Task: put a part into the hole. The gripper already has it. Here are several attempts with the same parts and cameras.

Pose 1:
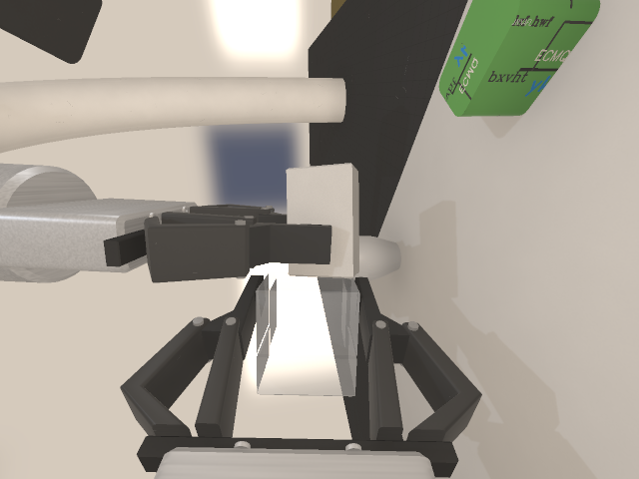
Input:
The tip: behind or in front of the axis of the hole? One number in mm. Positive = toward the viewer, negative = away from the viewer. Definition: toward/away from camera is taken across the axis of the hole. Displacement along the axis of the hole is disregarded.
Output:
4.2
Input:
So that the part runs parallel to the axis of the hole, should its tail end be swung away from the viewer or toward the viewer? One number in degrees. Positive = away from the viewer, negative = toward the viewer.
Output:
-6
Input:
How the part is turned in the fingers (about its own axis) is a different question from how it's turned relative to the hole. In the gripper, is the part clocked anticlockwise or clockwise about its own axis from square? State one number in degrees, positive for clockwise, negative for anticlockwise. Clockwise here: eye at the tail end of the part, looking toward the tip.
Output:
17
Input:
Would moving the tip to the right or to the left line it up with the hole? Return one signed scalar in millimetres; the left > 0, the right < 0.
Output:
9.0
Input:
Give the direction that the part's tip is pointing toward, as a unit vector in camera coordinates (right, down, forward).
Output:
[0.01, 1.00, 0.04]
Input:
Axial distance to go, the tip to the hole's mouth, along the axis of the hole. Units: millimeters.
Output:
5.4 mm

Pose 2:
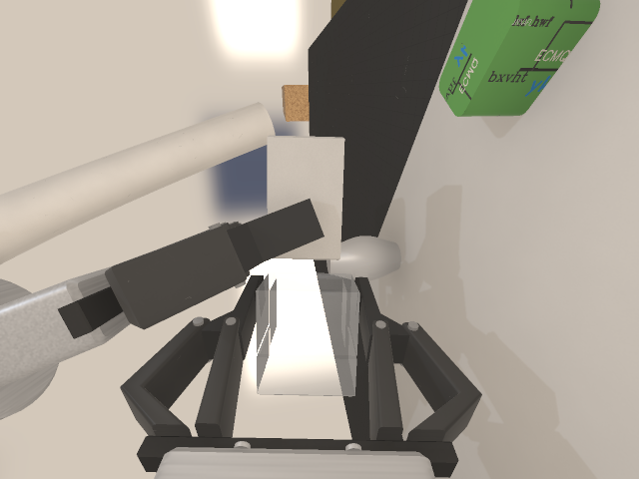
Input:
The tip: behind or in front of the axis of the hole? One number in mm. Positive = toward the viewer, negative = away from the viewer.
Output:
11.8
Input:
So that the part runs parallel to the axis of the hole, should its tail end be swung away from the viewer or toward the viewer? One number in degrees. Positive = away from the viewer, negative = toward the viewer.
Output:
0
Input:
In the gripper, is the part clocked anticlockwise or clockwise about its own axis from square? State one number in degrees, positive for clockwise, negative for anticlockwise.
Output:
10
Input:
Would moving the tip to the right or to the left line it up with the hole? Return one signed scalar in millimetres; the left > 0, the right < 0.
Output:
-2.7
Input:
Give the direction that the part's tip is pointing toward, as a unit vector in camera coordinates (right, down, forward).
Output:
[-0.02, 0.99, 0.15]
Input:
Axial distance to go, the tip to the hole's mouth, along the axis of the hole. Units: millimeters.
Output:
17.7 mm

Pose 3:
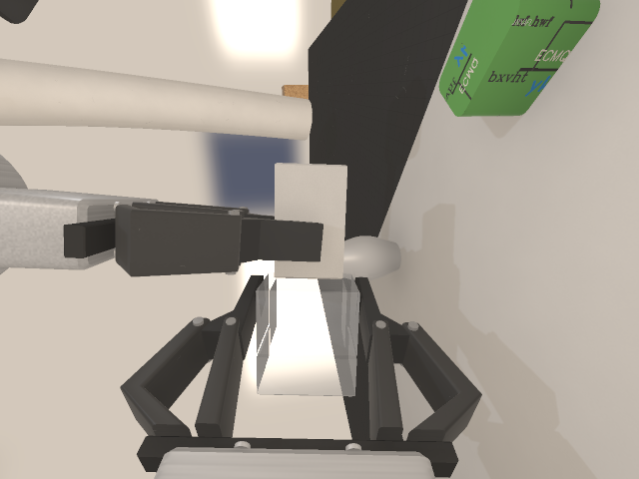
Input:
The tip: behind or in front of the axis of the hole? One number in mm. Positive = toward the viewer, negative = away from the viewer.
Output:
5.7
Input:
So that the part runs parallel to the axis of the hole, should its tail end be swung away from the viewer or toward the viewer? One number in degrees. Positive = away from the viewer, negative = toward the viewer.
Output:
-1
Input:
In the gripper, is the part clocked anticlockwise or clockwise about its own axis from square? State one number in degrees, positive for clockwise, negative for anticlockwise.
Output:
10
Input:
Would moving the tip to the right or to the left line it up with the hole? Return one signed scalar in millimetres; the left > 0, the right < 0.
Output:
-0.4
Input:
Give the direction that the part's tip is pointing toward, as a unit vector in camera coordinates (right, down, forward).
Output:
[-0.03, 0.99, 0.13]
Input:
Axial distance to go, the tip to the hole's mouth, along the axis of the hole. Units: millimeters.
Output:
5.7 mm
